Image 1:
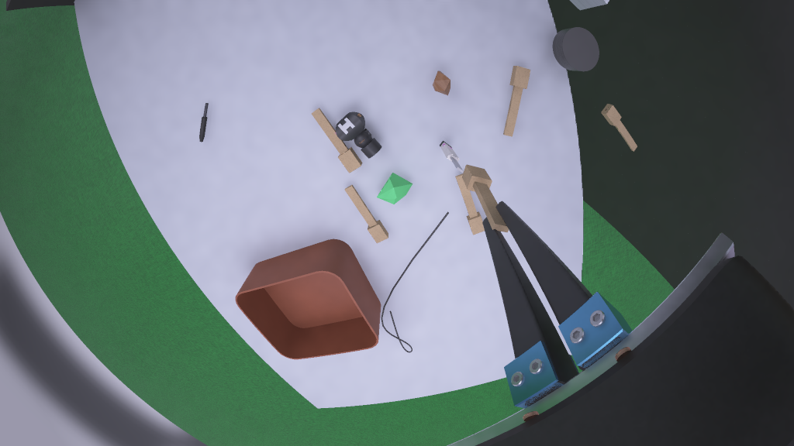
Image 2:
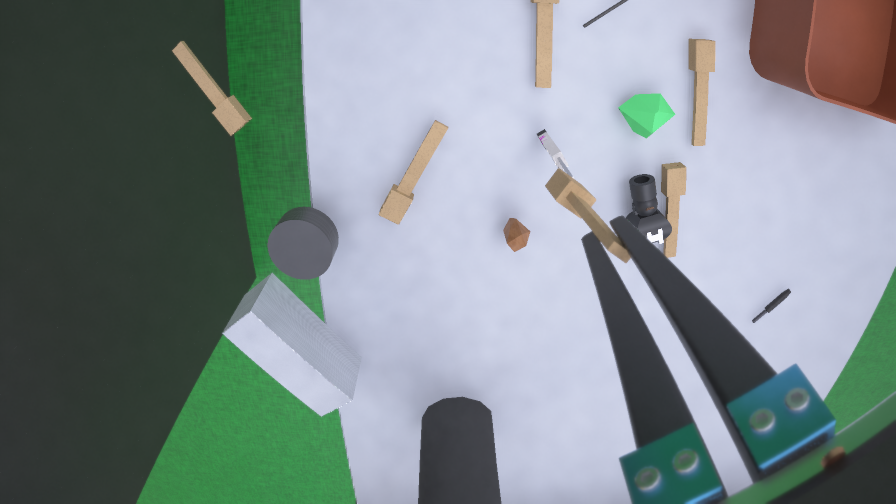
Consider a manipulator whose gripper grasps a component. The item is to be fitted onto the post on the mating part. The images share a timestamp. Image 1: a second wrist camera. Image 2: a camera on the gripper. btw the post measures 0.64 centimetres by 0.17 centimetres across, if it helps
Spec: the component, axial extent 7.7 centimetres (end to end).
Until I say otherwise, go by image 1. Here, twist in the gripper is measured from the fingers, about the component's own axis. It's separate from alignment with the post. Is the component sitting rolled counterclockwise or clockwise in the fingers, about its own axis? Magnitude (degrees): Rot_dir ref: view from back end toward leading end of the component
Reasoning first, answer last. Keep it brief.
Across its leading end, its midline runs from (463, 170) to (482, 175)
Square in the fingers, that would run from (465, 167) to (480, 178)
So it's rolled about 23° counterclockwise
Answer: counterclockwise, 23°
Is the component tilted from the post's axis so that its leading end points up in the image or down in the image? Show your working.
Leading end at (473, 173)
50 mm back along its center line: (489, 204)
If it were straight, that would be at (491, 199)
The difference has a component of 5.8 px down in the image
At about 1.45 px/mm, that's 5.8 / 1.45 = 4.0 mm
Its back end leans asin(4.0 / 50) = 5° that way, so its leading end points up in the image
Answer: up
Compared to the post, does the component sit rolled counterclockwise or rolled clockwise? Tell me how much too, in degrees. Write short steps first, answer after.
Across its leading end, its midline runs from (463, 170) to (482, 175)
Matched to the post, that would run from (465, 167) to (480, 178)
So it's rolled about 23° counterclockwise
Answer: counterclockwise, 23°
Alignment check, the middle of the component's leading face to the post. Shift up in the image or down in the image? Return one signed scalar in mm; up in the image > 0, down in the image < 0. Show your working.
Leading end at (473, 173), post at (460, 169)
Gap along the axis ≈ 10.8 mm
Pushed straight on, it lands at (470, 168)
Its miss has a component of 1.4 px up in the image
Scale that way ≈ 1.16 px/mm
Offset = 1.4 / 1.16 = 1.2 mm
Answer: -1.2
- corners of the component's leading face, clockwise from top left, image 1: (465, 164), (485, 168), (480, 181), (461, 177)
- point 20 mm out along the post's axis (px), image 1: (465, 178)
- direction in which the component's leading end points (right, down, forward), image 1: [0.01, -0.56, 0.83]
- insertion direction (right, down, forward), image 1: [0.01, -0.49, 0.87]
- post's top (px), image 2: (574, 182)
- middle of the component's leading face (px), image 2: (563, 185)
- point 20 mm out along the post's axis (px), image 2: (584, 197)
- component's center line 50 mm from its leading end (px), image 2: (596, 223)
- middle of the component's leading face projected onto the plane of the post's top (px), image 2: (559, 177)
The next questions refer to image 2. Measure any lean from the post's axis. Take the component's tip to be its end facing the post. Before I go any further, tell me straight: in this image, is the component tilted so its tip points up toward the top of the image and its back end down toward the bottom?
No
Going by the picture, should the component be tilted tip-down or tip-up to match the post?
tip-up
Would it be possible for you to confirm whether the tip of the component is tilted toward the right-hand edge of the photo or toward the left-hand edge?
It is tilted toward the left-hand edge.
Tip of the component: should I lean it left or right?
Right.
